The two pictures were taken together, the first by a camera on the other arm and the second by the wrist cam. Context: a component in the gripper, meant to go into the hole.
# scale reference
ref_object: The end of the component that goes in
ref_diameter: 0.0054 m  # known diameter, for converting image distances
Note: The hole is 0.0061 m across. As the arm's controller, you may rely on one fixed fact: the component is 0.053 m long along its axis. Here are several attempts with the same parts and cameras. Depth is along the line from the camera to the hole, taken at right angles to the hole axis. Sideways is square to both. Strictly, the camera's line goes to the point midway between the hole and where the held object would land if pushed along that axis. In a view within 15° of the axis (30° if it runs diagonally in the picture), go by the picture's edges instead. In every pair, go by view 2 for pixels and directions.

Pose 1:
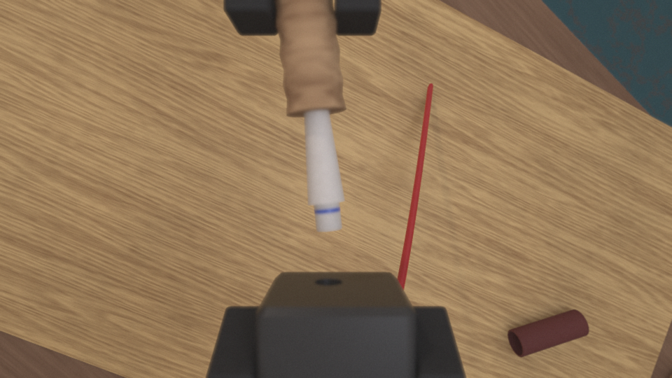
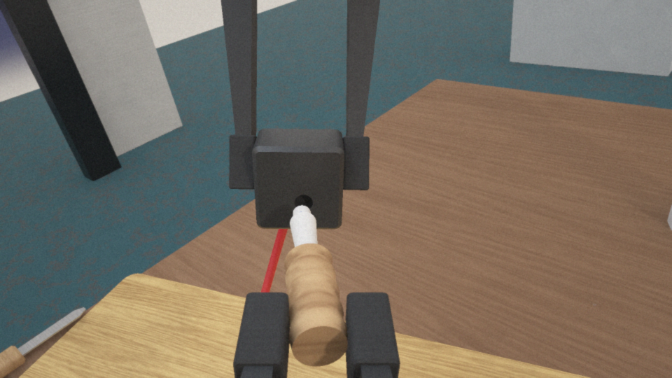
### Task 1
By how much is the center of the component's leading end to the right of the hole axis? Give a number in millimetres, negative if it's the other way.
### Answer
-0.5
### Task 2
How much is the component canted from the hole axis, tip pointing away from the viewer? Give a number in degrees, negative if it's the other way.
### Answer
-0.2
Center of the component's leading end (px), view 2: (301, 212)
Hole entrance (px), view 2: (303, 203)
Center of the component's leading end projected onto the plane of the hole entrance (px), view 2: (302, 193)

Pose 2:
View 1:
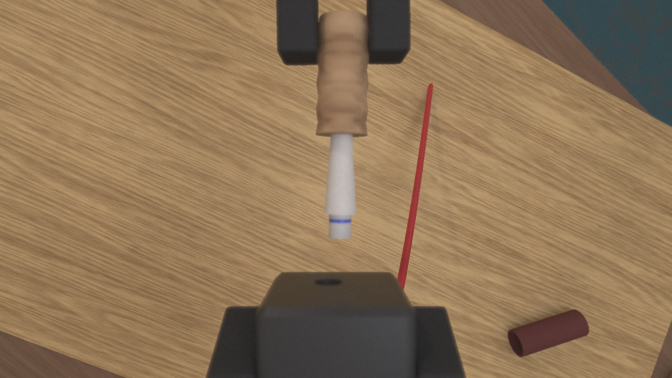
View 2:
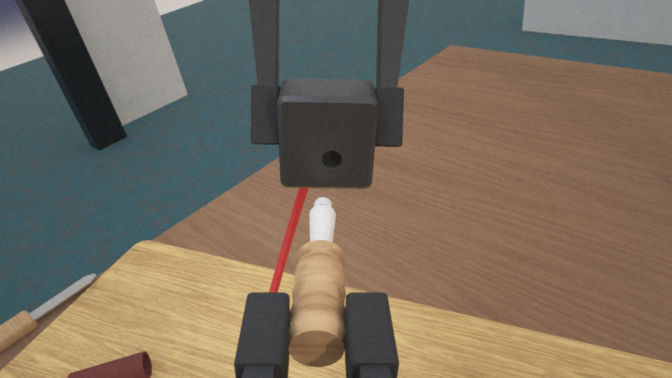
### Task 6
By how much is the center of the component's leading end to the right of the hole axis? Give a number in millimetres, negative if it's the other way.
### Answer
-2.7
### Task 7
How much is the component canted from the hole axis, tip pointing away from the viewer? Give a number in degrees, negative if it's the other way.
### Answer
-1.1
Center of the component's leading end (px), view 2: (323, 204)
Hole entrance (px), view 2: (332, 159)
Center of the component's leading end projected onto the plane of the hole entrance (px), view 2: (323, 189)

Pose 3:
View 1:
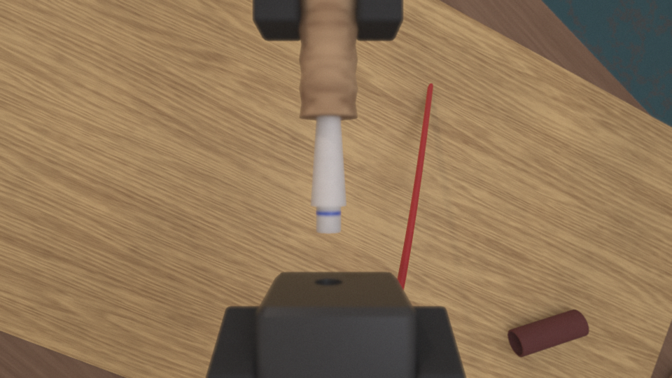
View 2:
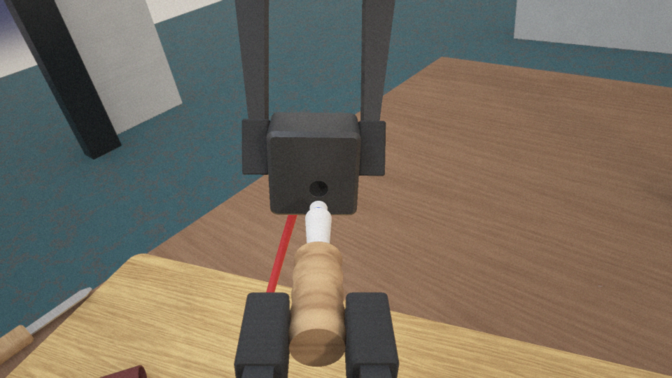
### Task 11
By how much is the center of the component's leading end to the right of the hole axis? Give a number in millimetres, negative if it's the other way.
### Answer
0.0
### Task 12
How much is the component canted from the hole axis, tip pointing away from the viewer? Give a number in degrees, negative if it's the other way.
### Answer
0.0
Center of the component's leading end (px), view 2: (318, 207)
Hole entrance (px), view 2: (318, 189)
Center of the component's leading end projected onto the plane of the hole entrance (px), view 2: (318, 189)

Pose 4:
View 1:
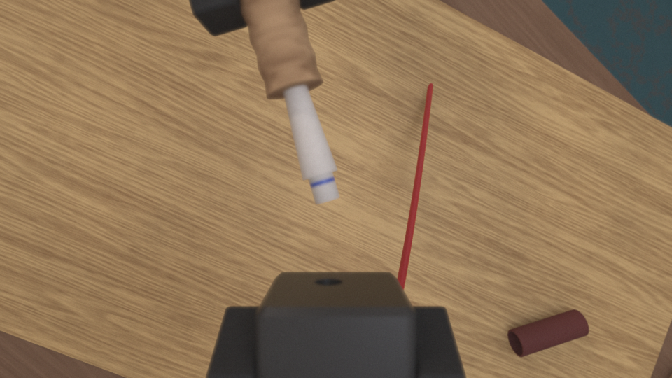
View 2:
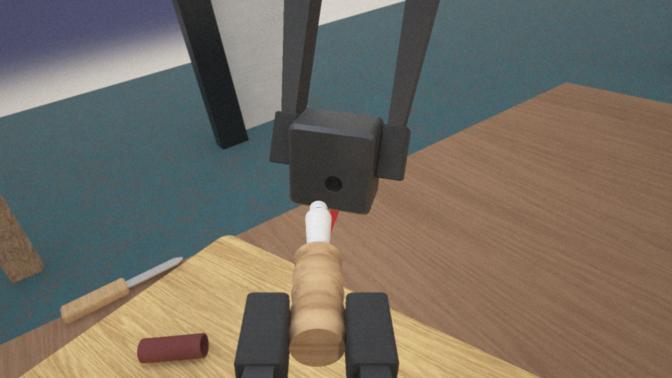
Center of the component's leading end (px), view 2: (318, 207)
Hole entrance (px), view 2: (333, 184)
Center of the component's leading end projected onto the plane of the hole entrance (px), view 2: (333, 180)

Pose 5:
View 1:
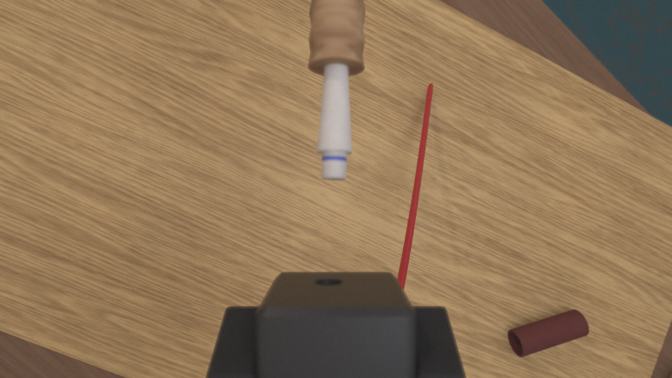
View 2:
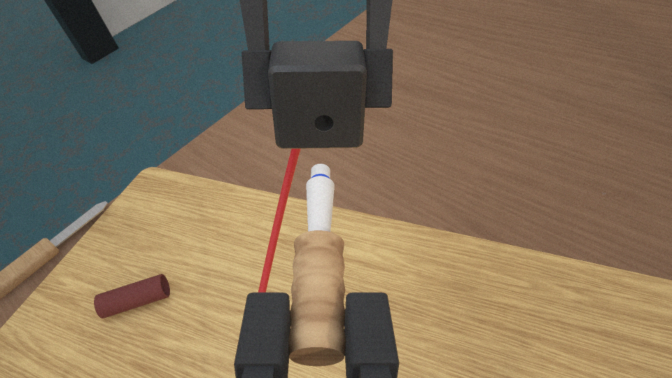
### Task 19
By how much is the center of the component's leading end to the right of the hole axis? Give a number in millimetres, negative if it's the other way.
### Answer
-1.2
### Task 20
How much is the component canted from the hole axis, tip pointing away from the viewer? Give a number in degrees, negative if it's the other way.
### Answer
-7.4
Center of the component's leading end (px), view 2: (320, 169)
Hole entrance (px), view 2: (324, 123)
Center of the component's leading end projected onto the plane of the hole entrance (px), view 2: (320, 123)

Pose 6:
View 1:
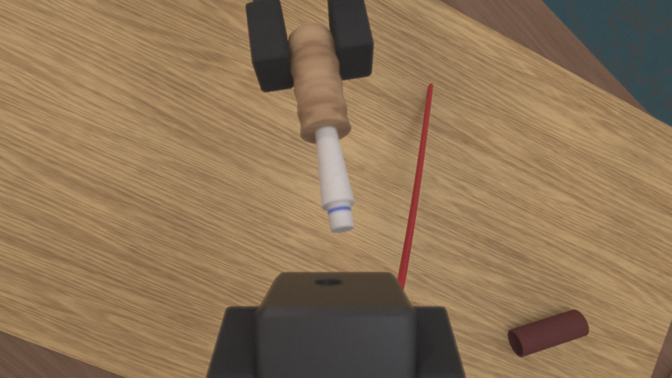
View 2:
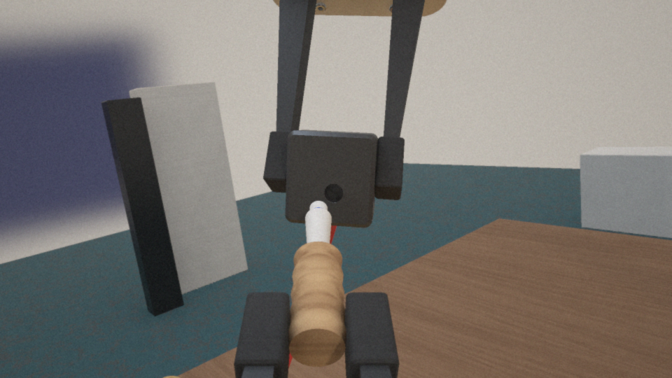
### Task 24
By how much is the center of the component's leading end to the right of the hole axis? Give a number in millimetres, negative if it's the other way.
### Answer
-3.2
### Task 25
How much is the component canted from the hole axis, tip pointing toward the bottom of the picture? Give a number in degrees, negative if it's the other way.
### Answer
-22.7
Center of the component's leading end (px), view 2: (318, 207)
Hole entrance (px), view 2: (333, 193)
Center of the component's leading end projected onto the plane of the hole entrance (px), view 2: (323, 201)
